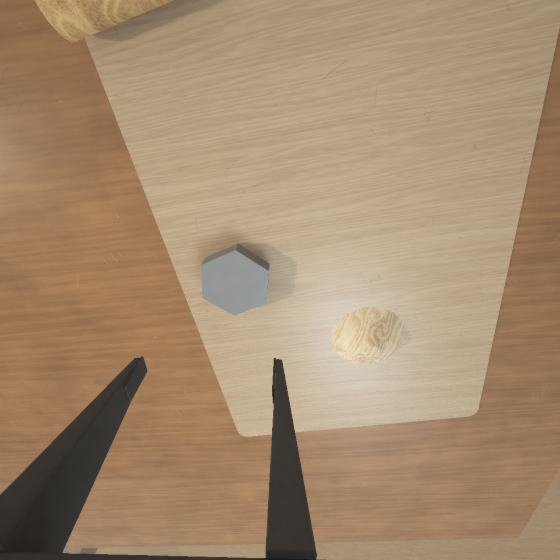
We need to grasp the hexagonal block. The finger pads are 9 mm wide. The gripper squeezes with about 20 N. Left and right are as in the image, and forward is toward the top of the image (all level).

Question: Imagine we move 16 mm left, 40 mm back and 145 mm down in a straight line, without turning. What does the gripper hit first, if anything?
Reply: The hexagonal block
